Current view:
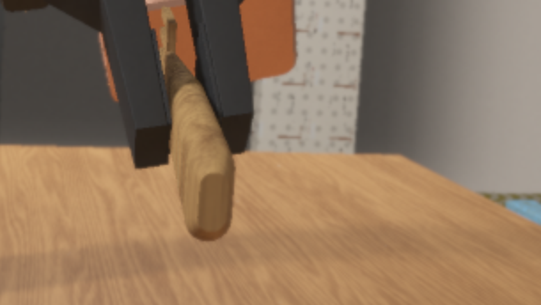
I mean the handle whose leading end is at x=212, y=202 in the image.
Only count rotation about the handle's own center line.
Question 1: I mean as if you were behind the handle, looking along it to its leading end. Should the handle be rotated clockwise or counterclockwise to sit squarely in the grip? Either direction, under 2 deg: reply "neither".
Clockwise
